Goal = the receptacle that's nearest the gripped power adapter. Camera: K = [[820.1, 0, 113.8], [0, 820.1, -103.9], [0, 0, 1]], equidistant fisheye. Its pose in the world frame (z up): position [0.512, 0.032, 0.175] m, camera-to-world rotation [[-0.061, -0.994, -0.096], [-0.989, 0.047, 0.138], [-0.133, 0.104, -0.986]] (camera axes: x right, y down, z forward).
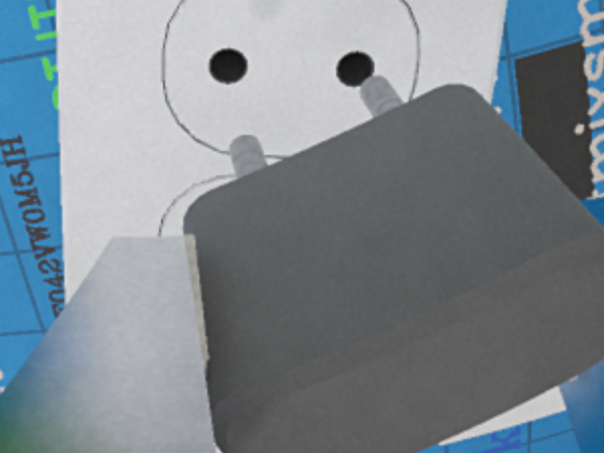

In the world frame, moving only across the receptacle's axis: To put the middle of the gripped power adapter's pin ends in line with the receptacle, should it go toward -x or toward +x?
+x
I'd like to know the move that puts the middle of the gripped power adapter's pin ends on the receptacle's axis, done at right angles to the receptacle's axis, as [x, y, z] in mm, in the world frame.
[1.9, 1.5, 0.2]
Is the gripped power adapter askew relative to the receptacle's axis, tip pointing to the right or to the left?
left
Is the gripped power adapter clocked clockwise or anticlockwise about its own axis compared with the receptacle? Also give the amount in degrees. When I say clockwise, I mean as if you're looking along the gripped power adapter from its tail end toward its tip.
anticlockwise, 25.0°
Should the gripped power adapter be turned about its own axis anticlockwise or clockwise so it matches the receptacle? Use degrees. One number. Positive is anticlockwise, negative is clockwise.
-25.0
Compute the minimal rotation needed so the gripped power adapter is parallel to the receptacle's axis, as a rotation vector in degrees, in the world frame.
[-8, 0, -1]
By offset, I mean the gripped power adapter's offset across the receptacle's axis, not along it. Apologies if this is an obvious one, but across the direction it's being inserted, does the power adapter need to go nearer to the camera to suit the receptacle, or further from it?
nearer
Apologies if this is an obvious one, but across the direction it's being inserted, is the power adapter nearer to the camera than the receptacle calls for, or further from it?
further
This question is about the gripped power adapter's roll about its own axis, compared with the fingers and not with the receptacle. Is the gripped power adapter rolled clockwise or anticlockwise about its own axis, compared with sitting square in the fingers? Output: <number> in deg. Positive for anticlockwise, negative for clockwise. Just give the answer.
25.0
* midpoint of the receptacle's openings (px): (292, 68)
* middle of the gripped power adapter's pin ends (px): (309, 118)
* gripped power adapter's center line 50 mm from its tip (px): (431, 380)
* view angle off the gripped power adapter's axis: 30.4°
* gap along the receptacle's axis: 1.28 cm
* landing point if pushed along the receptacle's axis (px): (302, 79)
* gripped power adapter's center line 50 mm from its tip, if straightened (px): (353, 388)
